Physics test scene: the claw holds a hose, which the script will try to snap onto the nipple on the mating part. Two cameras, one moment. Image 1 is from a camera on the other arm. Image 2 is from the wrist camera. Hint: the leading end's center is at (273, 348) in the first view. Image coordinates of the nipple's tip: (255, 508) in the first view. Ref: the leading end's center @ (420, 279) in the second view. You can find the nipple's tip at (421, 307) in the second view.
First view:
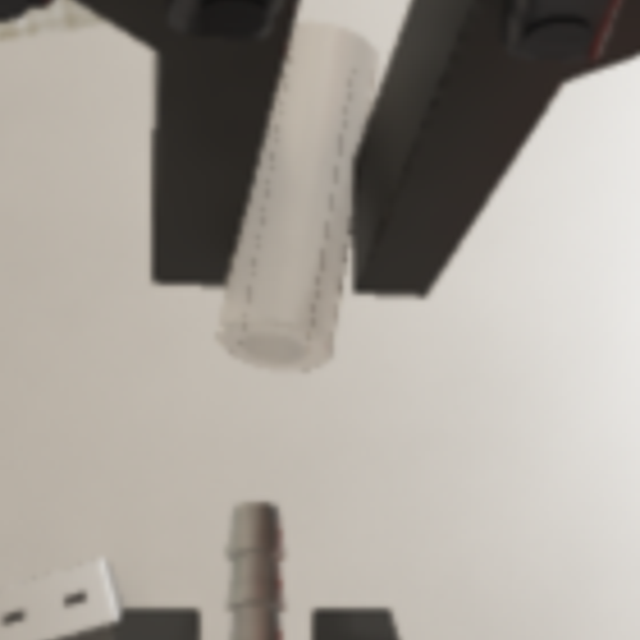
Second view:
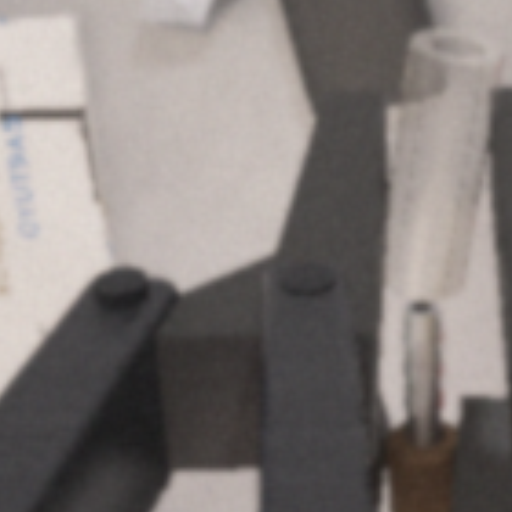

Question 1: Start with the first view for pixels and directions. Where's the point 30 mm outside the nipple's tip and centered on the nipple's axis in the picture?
(255, 200)
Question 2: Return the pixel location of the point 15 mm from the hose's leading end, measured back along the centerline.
(300, 189)
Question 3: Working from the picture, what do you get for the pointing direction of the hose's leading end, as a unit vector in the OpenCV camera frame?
[-0.16, 0.96, -0.22]
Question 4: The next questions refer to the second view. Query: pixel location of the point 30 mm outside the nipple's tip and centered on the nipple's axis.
(416, 80)
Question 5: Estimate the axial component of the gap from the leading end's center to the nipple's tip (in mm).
11
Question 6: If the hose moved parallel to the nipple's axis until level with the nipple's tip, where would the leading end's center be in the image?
(422, 359)
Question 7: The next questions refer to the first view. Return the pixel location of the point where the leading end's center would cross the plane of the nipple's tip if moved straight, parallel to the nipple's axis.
(274, 466)
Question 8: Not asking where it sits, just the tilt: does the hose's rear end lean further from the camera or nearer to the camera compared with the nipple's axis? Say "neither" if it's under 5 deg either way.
neither
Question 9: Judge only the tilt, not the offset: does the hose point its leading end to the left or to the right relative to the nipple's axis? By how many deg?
9 deg left
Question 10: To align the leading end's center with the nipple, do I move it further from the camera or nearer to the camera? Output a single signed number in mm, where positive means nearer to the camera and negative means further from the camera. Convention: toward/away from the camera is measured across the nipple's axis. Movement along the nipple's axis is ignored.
-12
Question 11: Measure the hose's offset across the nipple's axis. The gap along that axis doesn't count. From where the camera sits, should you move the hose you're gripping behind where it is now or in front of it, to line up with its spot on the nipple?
Behind
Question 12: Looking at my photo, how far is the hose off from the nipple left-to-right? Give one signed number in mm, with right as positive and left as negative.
+2 mm
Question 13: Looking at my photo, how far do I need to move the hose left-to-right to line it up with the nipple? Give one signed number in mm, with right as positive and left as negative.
-2 mm
